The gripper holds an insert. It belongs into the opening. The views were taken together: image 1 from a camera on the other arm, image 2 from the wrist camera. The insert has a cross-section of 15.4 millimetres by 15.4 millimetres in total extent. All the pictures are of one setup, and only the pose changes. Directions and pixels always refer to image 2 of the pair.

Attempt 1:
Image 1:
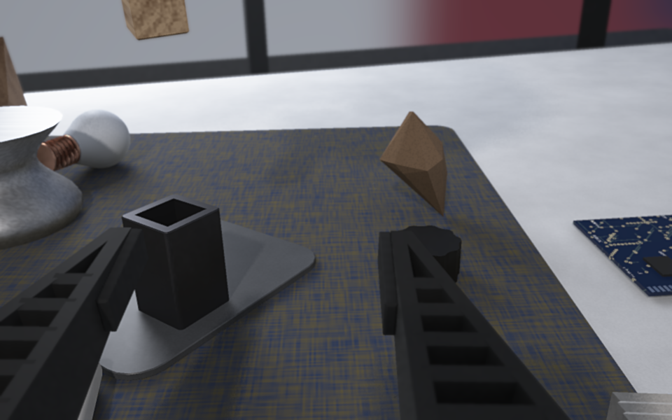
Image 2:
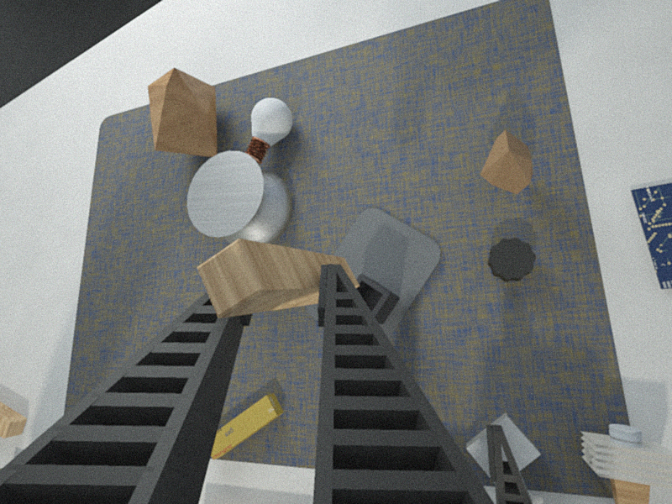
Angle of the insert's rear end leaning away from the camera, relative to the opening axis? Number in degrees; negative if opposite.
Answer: -2

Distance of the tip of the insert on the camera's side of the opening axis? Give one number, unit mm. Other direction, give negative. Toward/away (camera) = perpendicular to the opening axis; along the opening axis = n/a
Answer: 1

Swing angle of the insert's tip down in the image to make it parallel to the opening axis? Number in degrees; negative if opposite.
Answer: 7

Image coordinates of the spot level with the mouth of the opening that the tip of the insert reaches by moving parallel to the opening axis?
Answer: [368, 291]

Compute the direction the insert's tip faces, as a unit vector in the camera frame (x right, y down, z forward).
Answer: [0.34, 0.07, 0.94]

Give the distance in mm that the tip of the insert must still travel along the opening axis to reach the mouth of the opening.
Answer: 57 mm

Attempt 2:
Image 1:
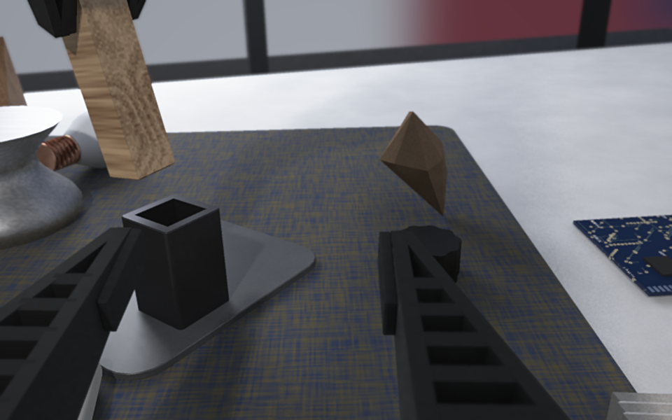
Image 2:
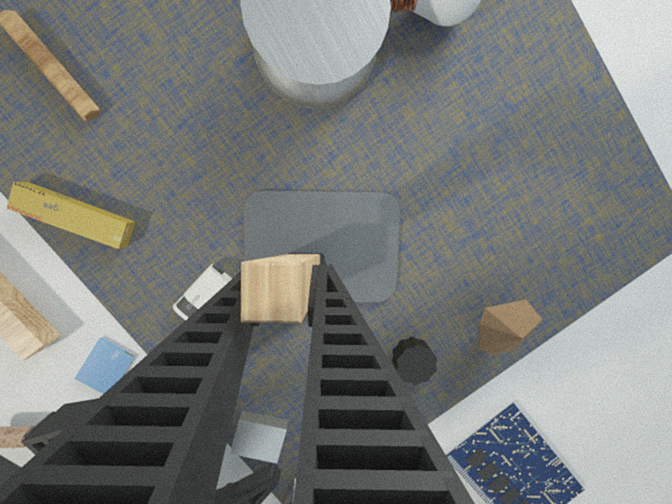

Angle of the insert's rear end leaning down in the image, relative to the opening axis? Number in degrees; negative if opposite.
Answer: -8

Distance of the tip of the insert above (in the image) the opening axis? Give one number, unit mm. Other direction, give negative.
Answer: 11

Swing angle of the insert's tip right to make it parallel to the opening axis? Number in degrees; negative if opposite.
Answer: -4

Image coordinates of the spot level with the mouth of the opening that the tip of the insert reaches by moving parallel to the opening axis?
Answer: [304, 265]

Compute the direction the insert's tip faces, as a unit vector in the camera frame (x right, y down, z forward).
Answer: [0.01, -0.02, 1.00]

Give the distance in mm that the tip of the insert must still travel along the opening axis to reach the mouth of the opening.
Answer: 12 mm

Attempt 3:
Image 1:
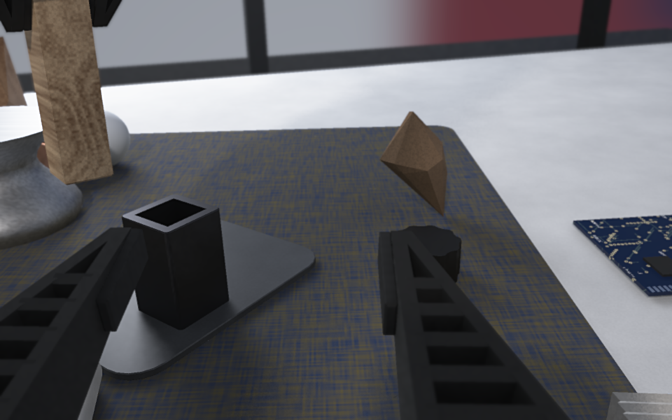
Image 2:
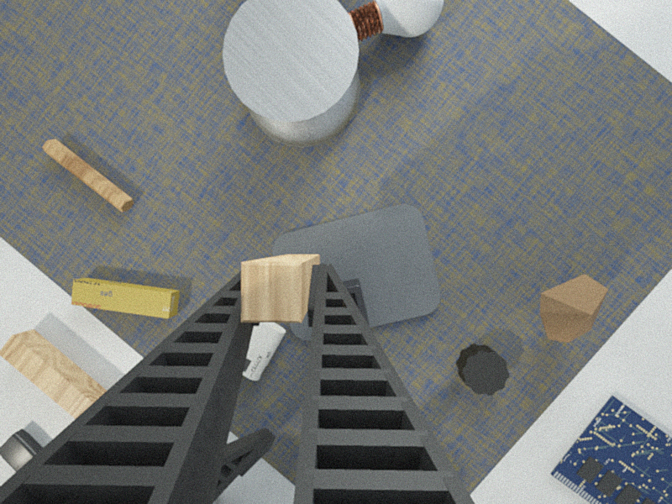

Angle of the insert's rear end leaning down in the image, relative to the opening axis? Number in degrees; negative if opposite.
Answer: -1

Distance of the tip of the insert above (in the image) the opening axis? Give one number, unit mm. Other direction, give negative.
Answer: 23

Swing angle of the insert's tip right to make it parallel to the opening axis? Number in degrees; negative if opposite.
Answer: 2

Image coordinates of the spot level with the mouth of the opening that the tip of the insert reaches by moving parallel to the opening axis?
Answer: [307, 268]

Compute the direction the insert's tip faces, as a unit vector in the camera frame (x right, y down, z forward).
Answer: [0.01, -0.02, 1.00]

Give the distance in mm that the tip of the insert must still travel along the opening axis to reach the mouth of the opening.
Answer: 12 mm

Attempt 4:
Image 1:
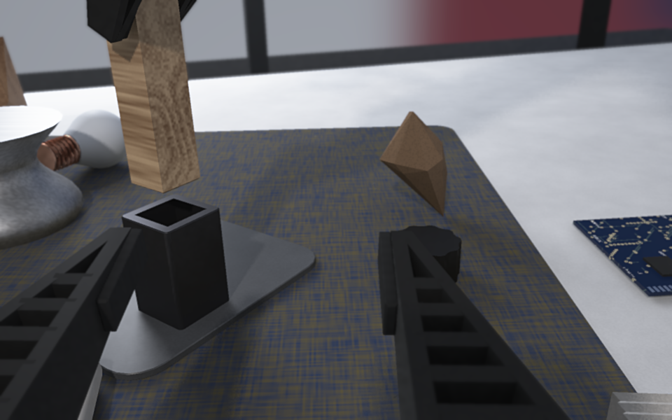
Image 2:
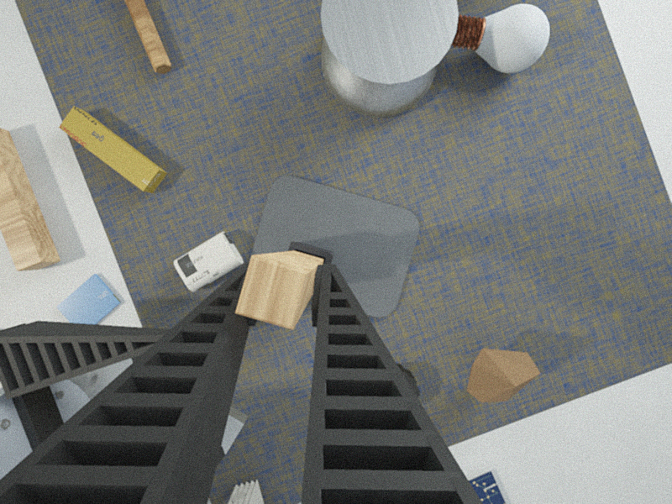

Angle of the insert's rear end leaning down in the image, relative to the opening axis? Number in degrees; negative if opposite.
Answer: 0

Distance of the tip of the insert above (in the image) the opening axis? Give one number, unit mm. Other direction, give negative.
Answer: 0

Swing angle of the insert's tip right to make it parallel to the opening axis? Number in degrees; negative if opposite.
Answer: 0

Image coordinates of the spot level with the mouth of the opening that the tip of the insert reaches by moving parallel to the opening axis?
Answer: [306, 268]

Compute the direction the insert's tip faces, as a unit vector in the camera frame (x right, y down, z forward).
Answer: [0.01, -0.02, 1.00]

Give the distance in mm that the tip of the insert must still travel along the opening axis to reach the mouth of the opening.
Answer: 11 mm

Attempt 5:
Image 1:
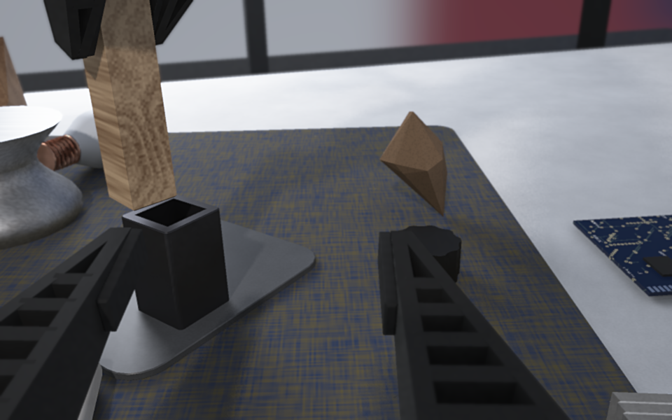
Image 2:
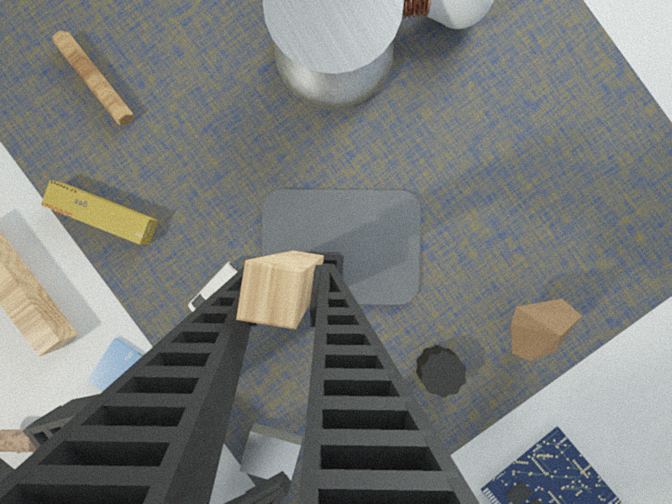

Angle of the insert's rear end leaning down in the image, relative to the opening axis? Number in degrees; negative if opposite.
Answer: 1

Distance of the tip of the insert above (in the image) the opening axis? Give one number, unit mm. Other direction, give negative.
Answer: 4

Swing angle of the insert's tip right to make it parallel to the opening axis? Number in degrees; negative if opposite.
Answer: -1

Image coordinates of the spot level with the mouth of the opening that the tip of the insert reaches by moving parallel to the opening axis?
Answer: [307, 267]

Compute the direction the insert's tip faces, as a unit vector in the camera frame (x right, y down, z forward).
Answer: [0.02, -0.03, 1.00]

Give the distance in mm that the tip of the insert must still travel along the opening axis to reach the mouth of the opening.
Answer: 6 mm

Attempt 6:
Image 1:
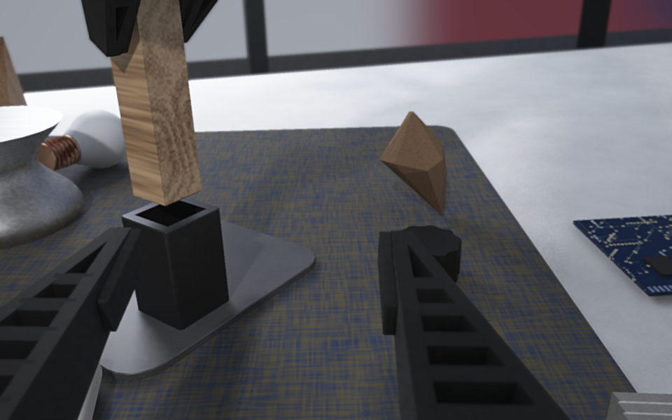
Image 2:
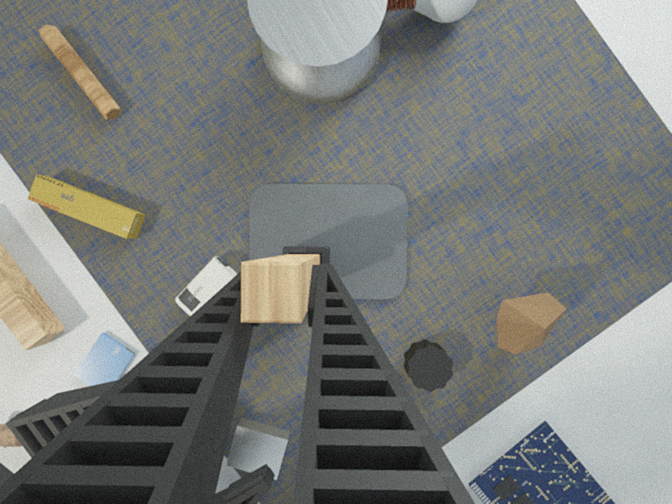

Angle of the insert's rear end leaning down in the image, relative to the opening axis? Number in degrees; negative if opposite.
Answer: 0

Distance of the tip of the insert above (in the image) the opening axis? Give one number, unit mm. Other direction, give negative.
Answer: 0

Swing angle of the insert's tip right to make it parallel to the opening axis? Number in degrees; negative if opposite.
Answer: 0

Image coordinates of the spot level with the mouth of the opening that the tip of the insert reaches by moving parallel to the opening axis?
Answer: [305, 269]

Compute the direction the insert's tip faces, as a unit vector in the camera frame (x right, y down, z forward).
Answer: [0.01, -0.02, 1.00]

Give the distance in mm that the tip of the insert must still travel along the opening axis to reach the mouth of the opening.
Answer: 6 mm
